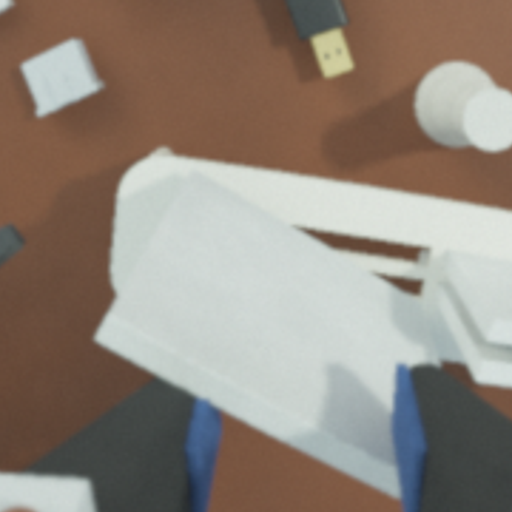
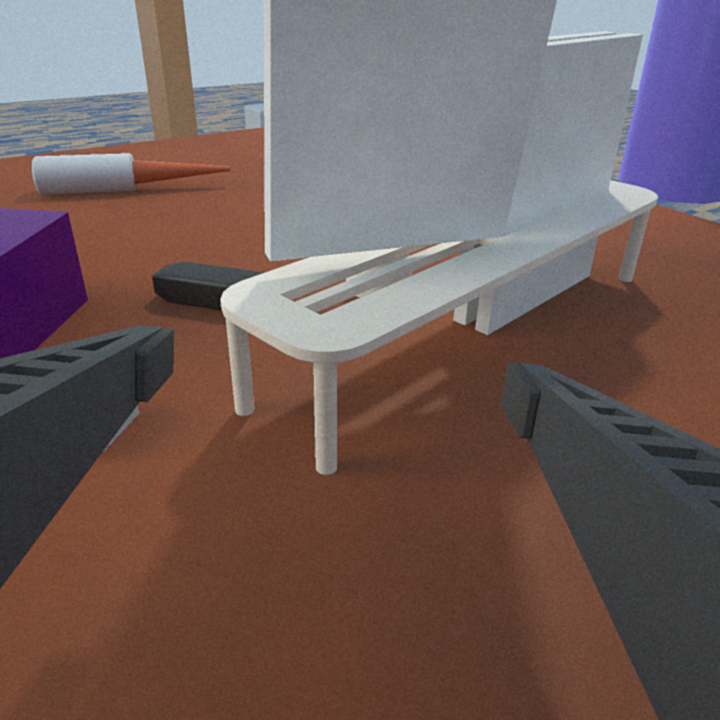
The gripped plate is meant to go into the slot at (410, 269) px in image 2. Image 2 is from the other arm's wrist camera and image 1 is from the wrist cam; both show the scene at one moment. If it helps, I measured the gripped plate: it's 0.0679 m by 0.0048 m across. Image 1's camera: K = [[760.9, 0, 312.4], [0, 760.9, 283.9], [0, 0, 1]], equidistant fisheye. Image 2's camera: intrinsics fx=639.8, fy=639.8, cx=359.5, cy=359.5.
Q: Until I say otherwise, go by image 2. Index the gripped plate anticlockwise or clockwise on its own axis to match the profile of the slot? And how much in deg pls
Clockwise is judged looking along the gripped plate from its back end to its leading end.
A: anticlockwise, 22.8°
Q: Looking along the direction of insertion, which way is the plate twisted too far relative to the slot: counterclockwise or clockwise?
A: clockwise
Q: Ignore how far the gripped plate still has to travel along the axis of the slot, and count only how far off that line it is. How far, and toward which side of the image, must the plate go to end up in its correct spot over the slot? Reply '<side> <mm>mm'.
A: right 5.4mm
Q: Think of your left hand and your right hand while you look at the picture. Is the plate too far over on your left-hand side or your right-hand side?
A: It's too far over on the left-hand side.
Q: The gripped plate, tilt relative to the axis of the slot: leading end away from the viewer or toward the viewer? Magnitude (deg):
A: away, 3.2°
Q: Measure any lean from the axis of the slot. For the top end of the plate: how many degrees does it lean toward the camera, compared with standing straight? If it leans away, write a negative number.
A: +3.2°
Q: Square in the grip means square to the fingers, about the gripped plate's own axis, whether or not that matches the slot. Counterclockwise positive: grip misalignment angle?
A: -31.6°
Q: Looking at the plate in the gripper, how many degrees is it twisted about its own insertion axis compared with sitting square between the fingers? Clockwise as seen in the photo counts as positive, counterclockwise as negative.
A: 31.6°
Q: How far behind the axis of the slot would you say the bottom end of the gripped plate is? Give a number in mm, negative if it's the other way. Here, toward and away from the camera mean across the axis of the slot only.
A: 6.3
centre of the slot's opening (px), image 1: (295, 270)
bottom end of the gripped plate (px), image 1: (305, 244)
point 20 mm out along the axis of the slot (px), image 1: (294, 295)
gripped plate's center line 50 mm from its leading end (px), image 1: (303, 335)
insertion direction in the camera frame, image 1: [-0.02, -0.31, 0.95]
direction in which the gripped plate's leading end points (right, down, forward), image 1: [0.00, -0.39, 0.92]
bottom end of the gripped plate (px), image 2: (391, 244)
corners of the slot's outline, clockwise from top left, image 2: (304, 306), (479, 234), (495, 240), (320, 315)
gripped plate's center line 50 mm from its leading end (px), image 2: (415, 37)
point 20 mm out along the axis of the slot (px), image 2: (415, 193)
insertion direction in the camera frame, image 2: [-0.02, 0.85, 0.52]
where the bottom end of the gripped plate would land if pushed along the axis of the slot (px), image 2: (390, 259)
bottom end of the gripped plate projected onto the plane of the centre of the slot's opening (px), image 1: (305, 240)
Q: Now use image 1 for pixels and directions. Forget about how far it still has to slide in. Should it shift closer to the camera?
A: No
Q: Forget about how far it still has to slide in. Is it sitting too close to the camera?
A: Yes
